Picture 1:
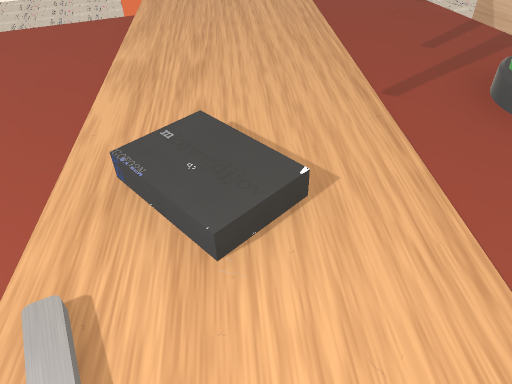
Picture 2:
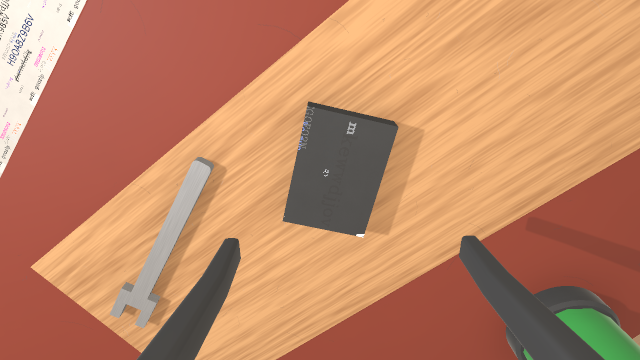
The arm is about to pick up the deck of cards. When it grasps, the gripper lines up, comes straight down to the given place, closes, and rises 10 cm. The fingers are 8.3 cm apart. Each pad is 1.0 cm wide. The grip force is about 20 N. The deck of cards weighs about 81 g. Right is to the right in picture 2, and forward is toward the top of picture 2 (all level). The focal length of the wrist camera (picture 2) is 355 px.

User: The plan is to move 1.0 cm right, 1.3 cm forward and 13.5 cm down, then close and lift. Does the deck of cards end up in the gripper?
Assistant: Yes

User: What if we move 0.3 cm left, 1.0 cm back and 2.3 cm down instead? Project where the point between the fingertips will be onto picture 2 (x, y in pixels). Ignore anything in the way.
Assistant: (338, 240)

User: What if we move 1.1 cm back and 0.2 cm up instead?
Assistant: (349, 274)

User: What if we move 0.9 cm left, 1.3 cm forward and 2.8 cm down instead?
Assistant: (325, 186)

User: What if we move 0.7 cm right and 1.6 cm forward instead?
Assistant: (371, 210)

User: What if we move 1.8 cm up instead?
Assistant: (353, 278)

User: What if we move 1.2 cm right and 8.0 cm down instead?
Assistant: (360, 172)

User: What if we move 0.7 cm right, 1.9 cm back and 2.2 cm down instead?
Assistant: (360, 256)

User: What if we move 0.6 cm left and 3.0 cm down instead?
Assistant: (331, 211)
